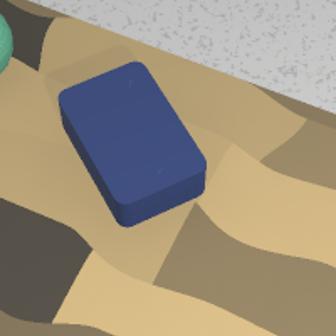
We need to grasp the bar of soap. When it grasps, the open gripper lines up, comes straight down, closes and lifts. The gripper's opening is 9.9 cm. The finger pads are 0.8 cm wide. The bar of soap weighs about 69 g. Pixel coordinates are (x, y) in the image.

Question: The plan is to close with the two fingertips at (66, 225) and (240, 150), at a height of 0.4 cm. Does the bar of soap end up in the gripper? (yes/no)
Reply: yes
